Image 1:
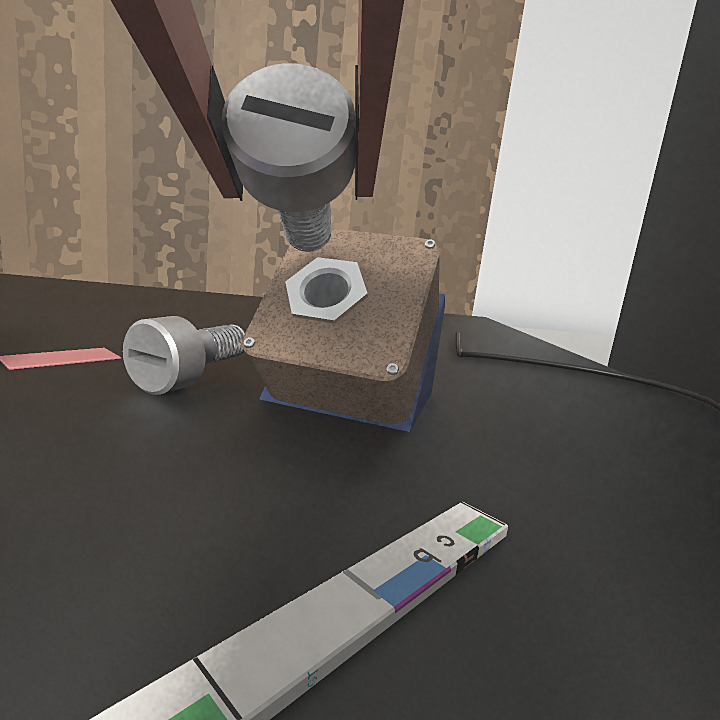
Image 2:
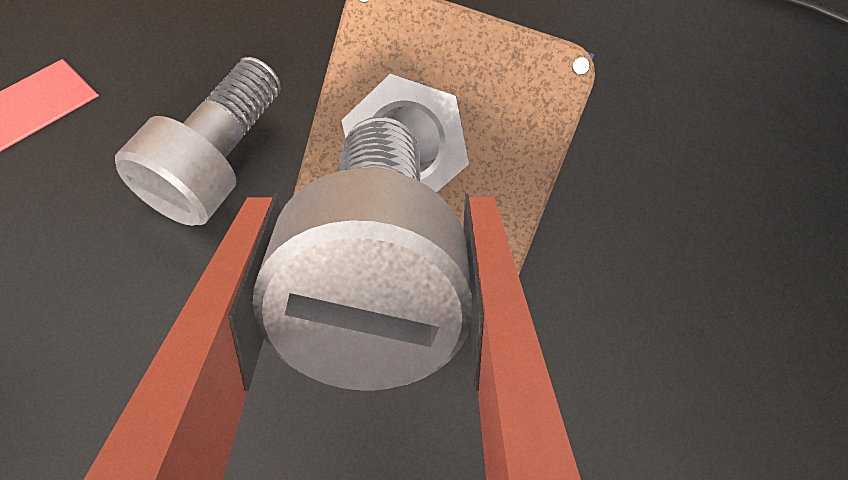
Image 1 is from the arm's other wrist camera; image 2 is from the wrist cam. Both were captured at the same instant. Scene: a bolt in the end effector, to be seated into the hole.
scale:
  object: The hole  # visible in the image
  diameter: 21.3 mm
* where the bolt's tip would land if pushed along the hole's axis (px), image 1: x=324, y=285
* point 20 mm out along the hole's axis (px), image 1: x=316, y=256
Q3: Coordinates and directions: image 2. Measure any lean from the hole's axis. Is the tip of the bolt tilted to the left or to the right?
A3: The tip is tilted to the left.
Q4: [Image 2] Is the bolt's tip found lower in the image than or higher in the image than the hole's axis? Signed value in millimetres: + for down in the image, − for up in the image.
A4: -1
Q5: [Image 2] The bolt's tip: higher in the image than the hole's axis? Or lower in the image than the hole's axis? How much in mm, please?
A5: higher, 1 mm
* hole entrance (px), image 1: x=325, y=287
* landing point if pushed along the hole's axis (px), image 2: x=402, y=138
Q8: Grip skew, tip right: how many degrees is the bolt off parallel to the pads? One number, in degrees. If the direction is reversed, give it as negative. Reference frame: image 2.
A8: 0
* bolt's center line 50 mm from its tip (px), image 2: x=368, y=267
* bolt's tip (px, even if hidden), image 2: x=381, y=151
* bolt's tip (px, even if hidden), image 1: x=308, y=231
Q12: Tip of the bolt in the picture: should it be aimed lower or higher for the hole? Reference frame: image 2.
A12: lower
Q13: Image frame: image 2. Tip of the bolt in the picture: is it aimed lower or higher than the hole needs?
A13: higher
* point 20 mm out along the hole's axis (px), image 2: x=393, y=149
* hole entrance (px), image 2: x=404, y=142
